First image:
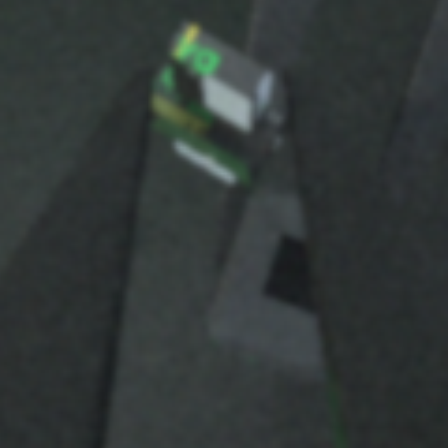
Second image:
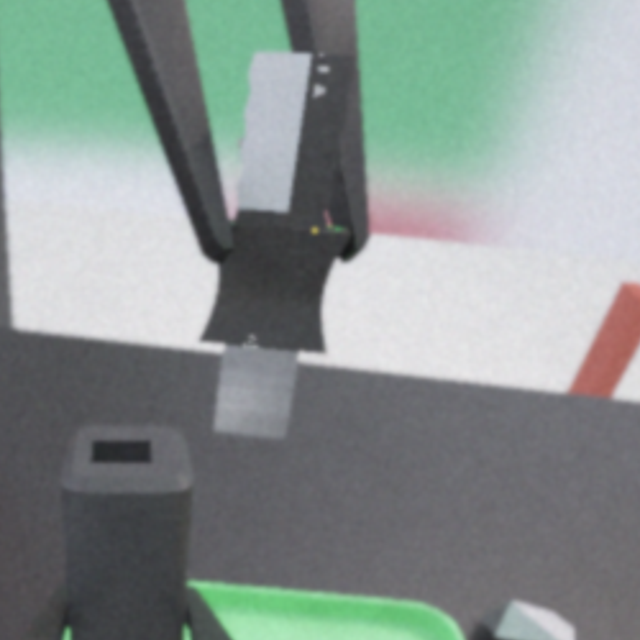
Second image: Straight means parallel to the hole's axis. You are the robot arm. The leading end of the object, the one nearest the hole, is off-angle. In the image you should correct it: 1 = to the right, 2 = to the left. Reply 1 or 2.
1

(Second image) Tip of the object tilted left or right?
Left

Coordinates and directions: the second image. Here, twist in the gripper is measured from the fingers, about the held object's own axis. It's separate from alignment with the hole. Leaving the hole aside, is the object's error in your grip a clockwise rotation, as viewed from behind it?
Yes

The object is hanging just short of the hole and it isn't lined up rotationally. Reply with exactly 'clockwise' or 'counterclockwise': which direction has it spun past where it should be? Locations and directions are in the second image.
clockwise

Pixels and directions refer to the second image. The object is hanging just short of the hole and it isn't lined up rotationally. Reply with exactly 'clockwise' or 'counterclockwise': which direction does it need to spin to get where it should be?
counterclockwise

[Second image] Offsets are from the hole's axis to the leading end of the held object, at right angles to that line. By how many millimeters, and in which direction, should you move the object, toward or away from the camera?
14.6 mm away from the camera

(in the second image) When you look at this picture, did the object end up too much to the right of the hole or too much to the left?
right
